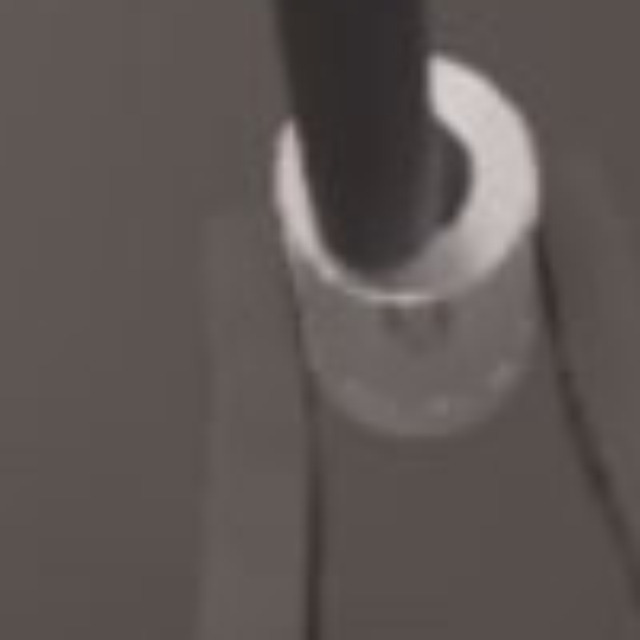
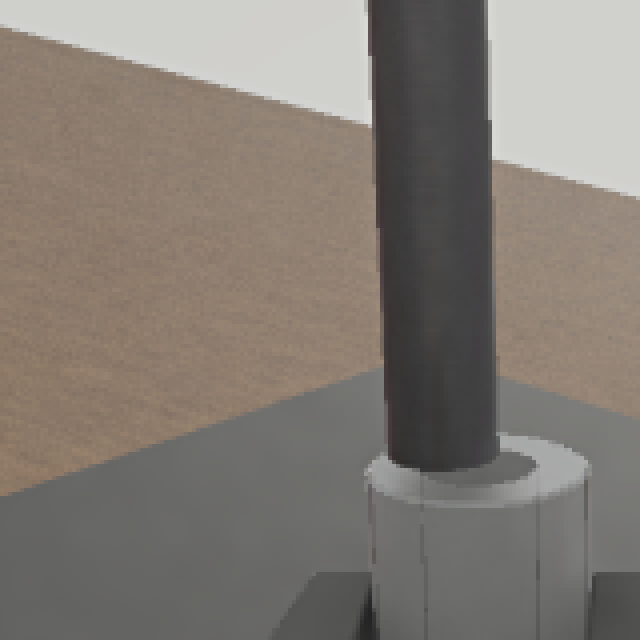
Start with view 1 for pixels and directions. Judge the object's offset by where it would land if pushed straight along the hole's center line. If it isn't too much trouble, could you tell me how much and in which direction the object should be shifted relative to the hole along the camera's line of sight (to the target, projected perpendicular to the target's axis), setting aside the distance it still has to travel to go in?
2.9 mm away from the camera
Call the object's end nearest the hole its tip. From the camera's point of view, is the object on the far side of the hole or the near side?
The near side
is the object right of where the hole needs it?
no
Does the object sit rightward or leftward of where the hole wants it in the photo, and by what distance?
Leftward, 2.4 mm
